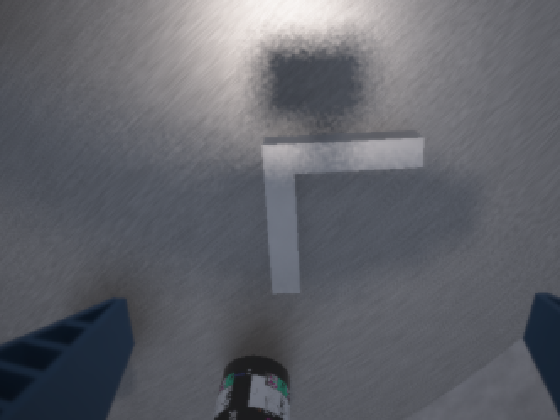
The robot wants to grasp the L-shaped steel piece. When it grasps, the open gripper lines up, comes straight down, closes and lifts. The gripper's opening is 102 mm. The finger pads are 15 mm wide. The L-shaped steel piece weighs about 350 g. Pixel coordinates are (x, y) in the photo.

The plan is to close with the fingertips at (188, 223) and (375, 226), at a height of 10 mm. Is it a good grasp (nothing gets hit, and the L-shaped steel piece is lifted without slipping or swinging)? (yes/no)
yes
